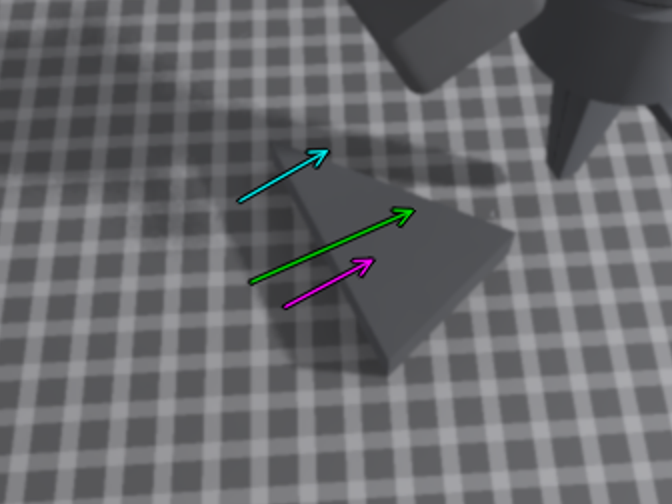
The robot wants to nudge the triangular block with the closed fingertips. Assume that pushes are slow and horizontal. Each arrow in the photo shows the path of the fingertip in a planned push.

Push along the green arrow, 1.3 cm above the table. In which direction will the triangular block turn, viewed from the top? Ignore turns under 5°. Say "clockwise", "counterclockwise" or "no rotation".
clockwise
